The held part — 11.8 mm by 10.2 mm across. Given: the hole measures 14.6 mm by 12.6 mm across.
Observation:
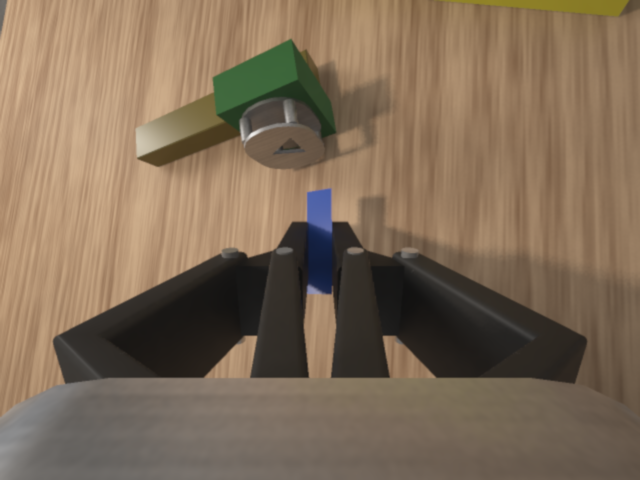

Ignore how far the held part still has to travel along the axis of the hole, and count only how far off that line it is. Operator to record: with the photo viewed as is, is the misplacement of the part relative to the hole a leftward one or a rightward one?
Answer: Rightward

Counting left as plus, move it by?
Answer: 12 mm

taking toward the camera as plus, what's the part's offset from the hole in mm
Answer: +3 mm

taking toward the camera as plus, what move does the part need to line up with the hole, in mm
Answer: -3 mm

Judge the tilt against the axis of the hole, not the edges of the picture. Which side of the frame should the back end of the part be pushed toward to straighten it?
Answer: Right

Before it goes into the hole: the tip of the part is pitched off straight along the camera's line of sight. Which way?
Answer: Toward the lens

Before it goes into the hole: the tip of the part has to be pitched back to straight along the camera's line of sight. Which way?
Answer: Away from the lens

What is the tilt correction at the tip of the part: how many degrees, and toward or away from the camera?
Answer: 4° away from the camera
